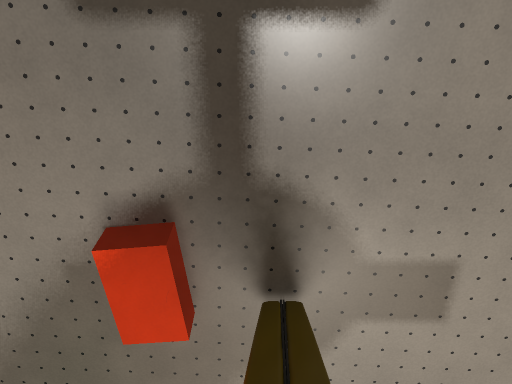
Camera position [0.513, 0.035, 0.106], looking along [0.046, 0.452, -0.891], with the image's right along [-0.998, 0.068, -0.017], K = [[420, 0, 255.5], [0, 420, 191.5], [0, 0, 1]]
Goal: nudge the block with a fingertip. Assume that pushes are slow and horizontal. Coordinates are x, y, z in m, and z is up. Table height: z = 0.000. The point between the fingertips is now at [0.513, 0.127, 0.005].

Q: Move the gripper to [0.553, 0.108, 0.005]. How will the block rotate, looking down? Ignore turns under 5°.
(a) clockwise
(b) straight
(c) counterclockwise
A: c
